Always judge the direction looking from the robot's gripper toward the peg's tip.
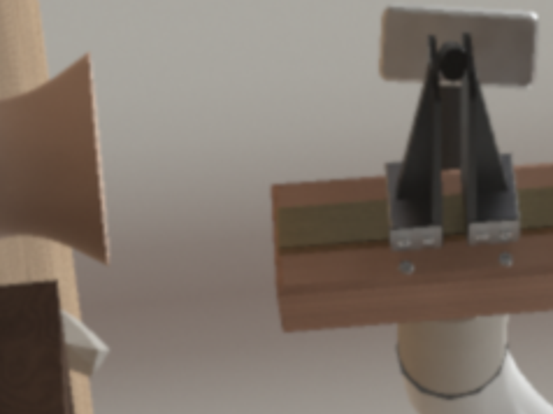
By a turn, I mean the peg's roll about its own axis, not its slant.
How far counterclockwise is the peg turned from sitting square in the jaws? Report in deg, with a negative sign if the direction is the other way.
17
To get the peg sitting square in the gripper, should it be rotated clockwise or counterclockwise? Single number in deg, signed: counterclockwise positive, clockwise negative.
-17
